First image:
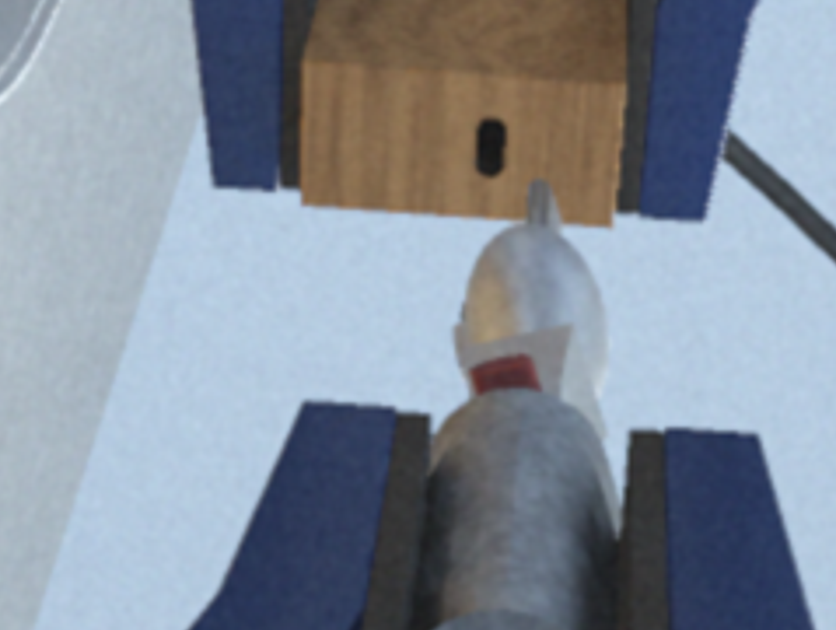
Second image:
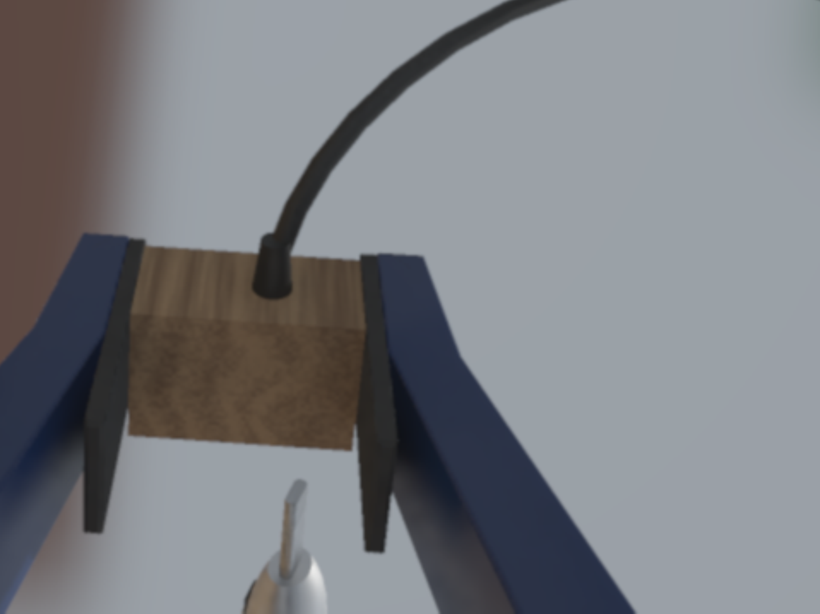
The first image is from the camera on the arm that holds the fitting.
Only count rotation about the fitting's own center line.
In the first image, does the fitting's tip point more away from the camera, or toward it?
away

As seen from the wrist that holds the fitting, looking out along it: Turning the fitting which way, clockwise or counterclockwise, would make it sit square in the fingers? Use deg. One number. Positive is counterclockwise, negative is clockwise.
-19
